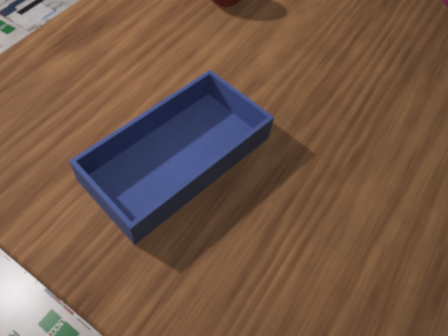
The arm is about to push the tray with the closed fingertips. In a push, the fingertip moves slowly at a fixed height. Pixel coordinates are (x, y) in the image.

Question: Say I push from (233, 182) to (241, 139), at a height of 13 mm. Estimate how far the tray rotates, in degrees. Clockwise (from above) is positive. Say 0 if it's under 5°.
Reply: -10
